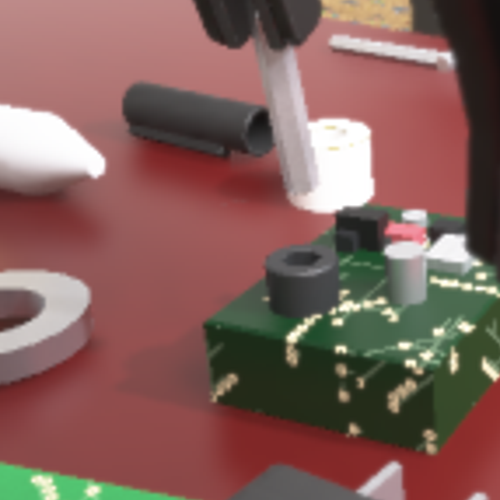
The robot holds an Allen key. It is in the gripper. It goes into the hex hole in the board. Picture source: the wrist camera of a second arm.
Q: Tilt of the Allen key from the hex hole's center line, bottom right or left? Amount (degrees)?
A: right, 7°
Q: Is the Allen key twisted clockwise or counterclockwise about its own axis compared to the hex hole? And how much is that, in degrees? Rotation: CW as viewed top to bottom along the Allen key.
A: Unclear from this view: probably between 31° clockwise and 14° counterclockwise. I'd look again from closer, or from another side.
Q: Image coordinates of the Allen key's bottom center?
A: [303, 188]
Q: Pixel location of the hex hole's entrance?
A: [301, 257]
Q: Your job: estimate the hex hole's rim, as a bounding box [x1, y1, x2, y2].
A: [282, 250, 320, 265]
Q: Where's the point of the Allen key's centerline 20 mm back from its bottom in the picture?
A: [279, 72]
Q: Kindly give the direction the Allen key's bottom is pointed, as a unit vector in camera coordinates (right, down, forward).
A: [0.14, 0.89, 0.43]
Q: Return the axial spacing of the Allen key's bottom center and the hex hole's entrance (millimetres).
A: 11.5 mm
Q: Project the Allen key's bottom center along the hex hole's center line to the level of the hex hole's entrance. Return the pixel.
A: [309, 253]
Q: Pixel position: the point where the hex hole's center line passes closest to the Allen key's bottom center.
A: [295, 192]
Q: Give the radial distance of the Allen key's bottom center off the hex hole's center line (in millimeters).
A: 2.1 mm
